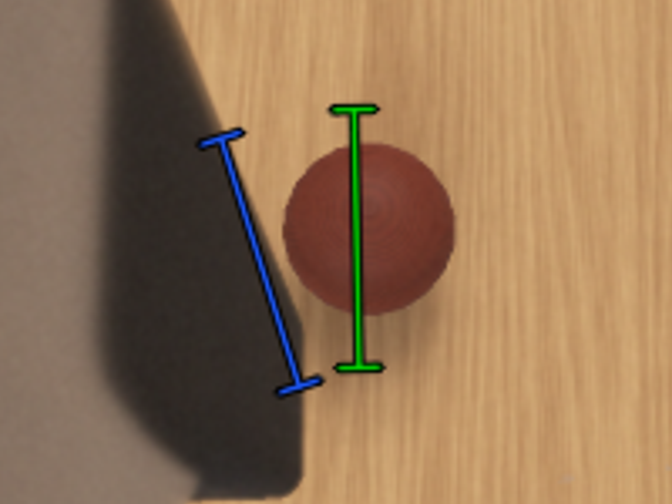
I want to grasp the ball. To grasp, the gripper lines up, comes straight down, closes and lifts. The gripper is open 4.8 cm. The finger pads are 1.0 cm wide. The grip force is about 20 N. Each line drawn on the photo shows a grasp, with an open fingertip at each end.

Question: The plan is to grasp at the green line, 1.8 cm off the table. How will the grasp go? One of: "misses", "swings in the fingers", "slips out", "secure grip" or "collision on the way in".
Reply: secure grip
